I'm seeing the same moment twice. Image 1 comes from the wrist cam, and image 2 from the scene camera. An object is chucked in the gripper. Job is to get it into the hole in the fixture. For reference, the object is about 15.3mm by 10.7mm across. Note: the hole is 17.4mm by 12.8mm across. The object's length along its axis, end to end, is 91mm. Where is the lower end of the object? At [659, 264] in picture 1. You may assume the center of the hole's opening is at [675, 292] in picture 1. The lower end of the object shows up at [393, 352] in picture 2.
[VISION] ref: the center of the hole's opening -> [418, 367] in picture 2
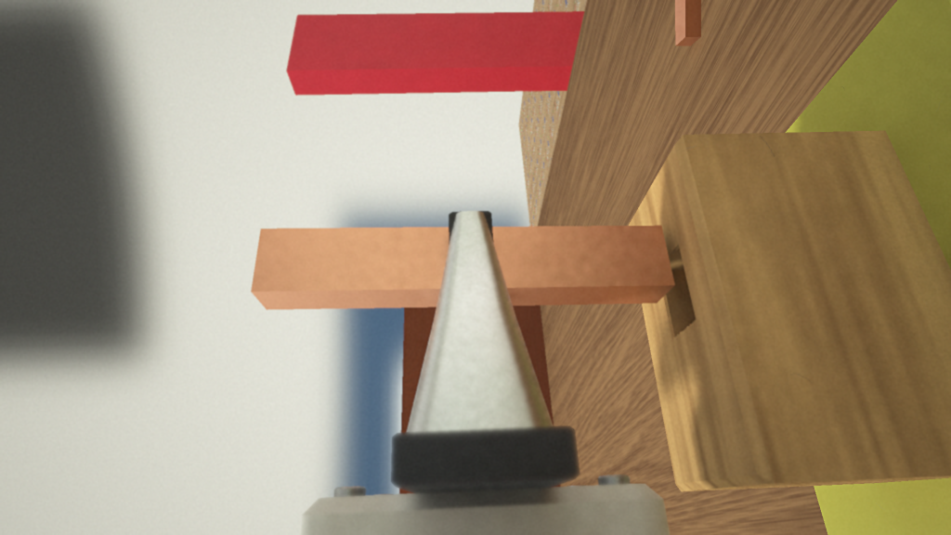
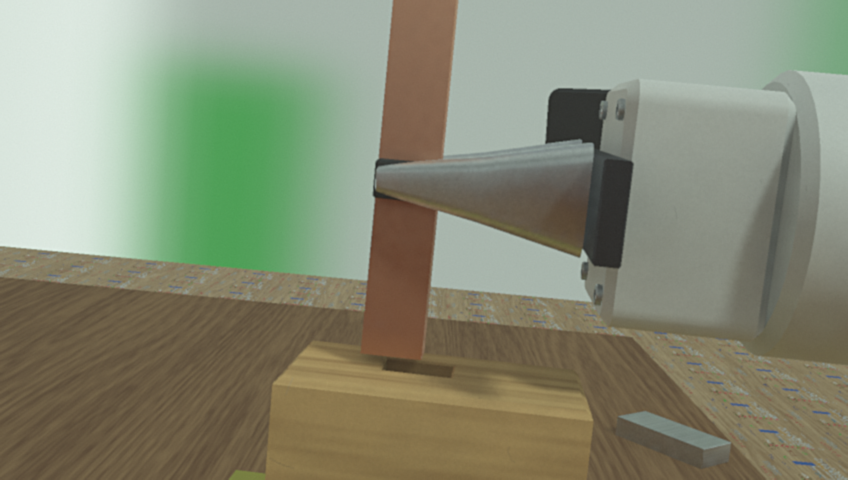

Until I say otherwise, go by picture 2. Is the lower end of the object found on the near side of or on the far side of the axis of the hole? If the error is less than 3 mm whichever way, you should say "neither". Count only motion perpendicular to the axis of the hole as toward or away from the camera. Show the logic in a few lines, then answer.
Picture 2: tip at [393, 352], hole at [418, 367]
Picture 1: tip at [659, 264], hole at [675, 292]
Let g be the gap along the axis, d the offset away from picture 2's camera, and s the offset to the right in picture 2
s ≈ -6.7 mm
In picture 2 it looks 3.1 mm out along the axis: 0.97 g + 0.25 d = 3.1
In picture 1 it looks 3.2 mm out along the axis: 0.92 g - 0.35 d - 0.17 s = 3.2
Solving: g = 2.8 mm, d = 1.5 mm
Final answer: neither
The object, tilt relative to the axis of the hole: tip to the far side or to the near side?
Near side
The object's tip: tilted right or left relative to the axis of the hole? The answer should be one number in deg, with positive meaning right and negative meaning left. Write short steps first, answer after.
Tip at [393, 352]
50 mm back along its center line: [411, 156]
If it were straight, that would be at [411, 156]
The difference has a component of 0.3 px right
At about 4.01 px/mm, that's 0.3 / 4.01 = 0.1 mm
Its rear end leans asin(0.1 / 50) = 0° that way
Final answer: 0
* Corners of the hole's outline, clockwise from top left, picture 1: [678, 246], [694, 318], [672, 336], [658, 270]
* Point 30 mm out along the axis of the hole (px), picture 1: [547, 296]
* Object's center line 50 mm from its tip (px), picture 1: [447, 267]
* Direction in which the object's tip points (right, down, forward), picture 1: [1.00, -0.01, 0.06]
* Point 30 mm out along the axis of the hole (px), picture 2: [429, 250]
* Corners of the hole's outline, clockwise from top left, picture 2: [387, 357], [453, 364], [451, 377], [381, 369]
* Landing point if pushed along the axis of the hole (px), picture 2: [392, 363]
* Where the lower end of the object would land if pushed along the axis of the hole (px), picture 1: [671, 264]
